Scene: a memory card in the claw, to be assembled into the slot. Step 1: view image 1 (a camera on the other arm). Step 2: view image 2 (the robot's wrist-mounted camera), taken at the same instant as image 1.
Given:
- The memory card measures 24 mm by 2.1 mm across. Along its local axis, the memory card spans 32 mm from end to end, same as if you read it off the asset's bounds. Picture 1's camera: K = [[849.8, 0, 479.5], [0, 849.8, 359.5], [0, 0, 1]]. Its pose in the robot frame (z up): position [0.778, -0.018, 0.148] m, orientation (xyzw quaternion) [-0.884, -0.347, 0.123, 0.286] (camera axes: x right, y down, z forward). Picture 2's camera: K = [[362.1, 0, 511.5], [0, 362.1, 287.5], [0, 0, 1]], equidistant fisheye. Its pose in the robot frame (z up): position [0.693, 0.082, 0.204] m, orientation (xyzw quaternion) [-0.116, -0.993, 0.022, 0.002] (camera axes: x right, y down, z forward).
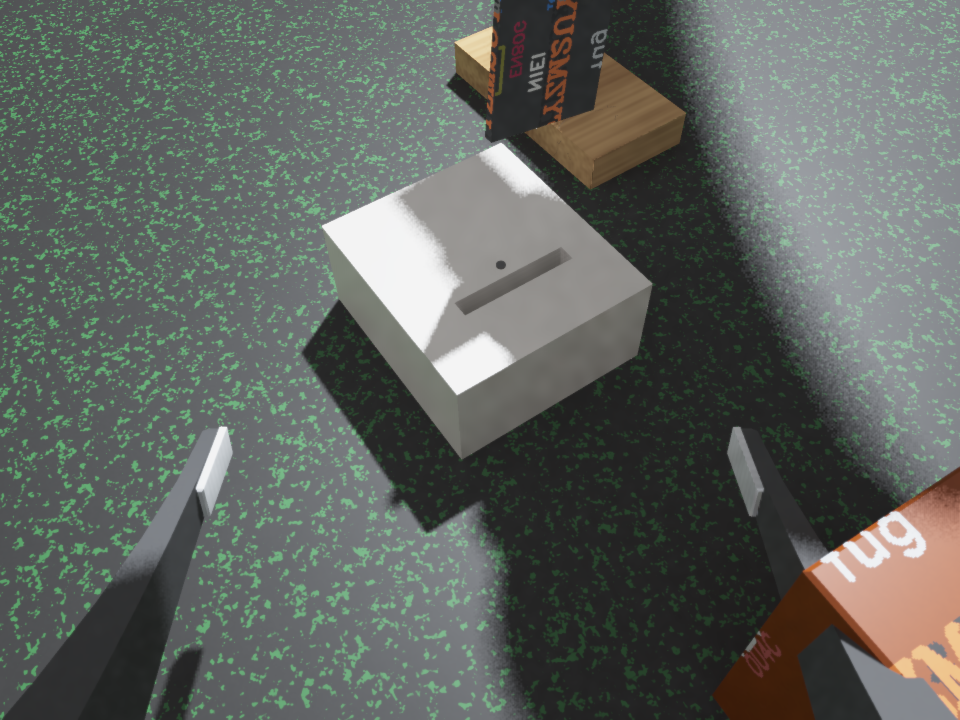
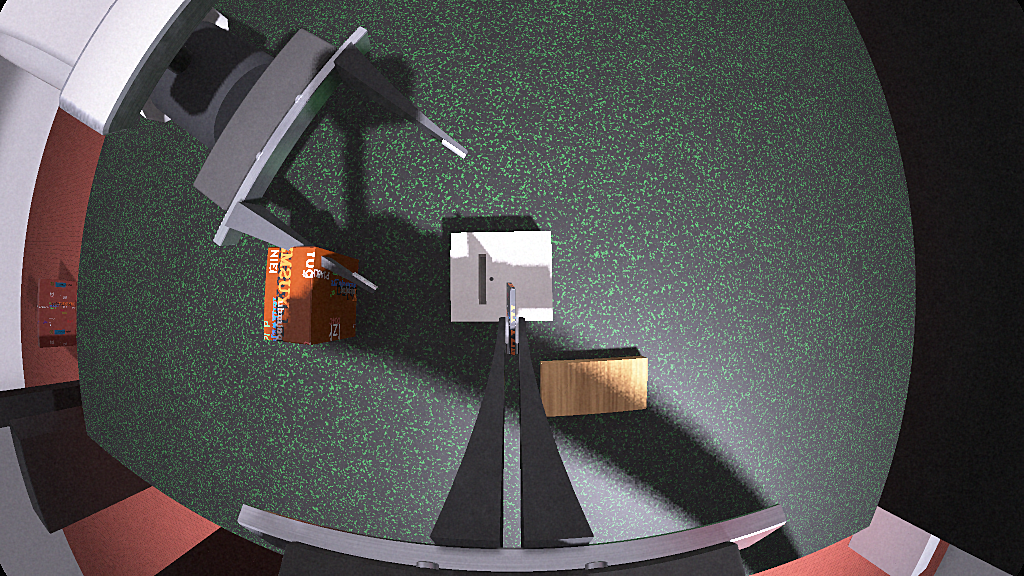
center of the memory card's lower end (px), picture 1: [540, 123]
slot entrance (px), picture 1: [514, 280]
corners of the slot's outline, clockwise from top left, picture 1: [454, 303], [561, 246], [572, 258], [465, 315]
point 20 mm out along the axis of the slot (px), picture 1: [516, 204]
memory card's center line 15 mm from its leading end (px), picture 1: [550, 48]
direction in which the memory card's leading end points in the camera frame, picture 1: [-0.06, 0.68, 0.73]
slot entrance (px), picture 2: [482, 279]
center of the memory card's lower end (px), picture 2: [508, 309]
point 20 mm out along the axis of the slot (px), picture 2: [478, 276]
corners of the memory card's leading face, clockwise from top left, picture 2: [506, 282], [511, 282], [511, 336], [506, 336]
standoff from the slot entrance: 21.9 mm
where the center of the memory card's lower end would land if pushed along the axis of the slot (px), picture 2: [509, 309]
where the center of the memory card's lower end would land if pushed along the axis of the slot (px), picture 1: [536, 209]

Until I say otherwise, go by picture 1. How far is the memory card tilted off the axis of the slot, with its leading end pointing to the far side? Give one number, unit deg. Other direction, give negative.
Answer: -7

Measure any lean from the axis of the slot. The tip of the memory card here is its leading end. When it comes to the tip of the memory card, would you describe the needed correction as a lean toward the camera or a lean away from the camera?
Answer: Away

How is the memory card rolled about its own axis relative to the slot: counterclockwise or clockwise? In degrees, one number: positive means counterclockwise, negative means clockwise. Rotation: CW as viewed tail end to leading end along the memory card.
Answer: -1

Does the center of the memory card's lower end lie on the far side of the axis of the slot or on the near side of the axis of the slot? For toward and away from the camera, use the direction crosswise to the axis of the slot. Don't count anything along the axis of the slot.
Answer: far side

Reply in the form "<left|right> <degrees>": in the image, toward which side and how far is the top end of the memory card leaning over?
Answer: right 4

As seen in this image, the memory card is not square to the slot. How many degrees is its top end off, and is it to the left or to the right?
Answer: 4 degrees, to the right

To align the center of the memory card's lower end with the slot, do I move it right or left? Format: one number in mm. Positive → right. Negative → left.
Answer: -4.0

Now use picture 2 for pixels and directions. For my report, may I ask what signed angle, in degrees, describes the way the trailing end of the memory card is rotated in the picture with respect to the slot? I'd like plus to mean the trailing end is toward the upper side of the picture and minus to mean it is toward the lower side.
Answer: -7°
